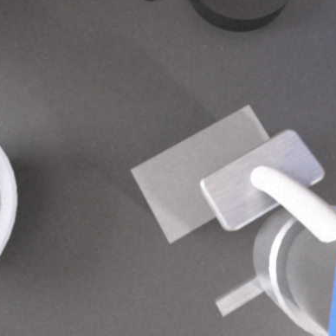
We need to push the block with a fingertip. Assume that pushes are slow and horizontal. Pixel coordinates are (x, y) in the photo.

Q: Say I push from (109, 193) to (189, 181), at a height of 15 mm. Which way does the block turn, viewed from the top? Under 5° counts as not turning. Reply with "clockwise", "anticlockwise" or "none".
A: none
